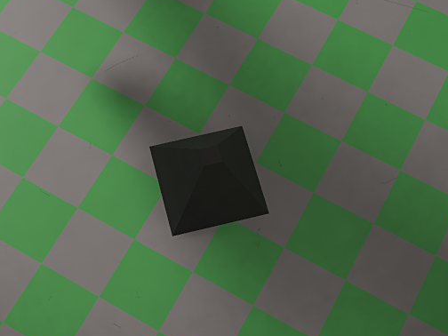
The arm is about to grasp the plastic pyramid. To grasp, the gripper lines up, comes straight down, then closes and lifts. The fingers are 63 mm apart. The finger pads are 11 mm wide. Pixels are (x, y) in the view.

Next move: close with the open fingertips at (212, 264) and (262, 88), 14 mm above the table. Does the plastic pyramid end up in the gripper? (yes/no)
no
